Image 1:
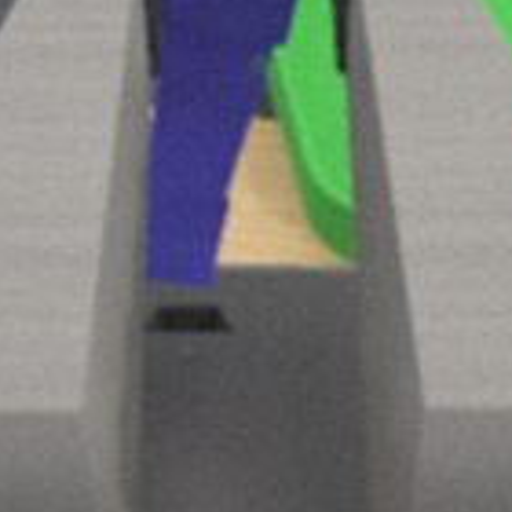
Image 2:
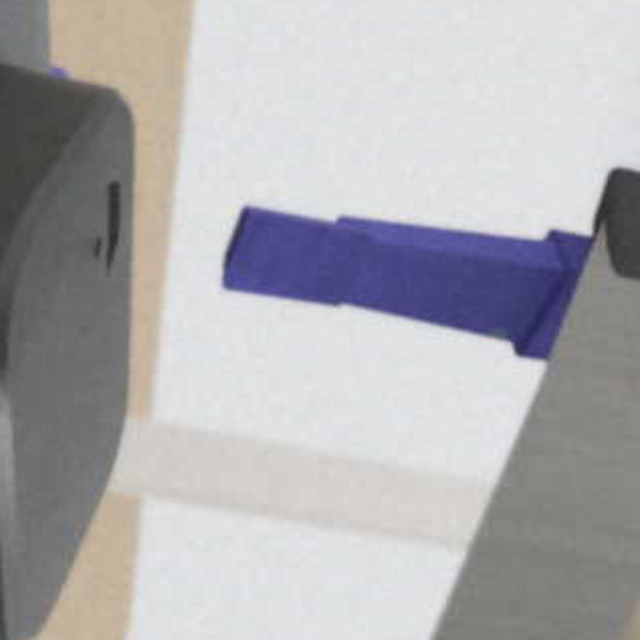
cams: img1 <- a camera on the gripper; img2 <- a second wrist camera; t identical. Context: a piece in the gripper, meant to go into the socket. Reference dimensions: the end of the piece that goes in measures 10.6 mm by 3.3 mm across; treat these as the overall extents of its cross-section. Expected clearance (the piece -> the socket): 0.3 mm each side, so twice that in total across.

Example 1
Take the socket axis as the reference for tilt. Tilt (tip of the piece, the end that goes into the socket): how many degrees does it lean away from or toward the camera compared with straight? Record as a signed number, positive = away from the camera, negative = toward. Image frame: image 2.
-22°

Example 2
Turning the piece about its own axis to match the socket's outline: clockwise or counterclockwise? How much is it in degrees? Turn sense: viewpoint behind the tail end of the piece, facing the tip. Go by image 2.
Clockwise, 2°

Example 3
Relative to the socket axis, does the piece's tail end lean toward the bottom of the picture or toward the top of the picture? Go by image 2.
Up

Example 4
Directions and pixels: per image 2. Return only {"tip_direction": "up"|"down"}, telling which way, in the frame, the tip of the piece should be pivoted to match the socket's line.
{"tip_direction": "up"}

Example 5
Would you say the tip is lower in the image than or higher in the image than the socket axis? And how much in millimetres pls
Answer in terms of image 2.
Higher, 0.5 mm

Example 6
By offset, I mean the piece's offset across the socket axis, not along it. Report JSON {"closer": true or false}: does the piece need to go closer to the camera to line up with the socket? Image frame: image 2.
{"closer": false}

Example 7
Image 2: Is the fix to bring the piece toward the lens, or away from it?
Away from the lens, 2.7 mm.
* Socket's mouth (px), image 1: (188, 318)
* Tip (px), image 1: (166, 274)
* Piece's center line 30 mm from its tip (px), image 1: (214, 52)
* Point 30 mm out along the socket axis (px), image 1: (177, 163)
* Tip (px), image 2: (233, 240)
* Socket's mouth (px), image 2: (113, 220)
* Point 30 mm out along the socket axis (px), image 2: (413, 282)
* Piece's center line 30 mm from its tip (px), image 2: (503, 287)
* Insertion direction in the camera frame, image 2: [-0.96, -0.20, -0.17]
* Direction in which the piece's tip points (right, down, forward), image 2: [-0.84, -0.14, -0.52]
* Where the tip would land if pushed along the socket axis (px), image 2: (108, 214)
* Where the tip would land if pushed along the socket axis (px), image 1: (170, 331)

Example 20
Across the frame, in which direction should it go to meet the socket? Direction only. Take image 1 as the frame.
right

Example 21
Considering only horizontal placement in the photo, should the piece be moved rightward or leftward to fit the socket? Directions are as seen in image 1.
It should be moved rightward.
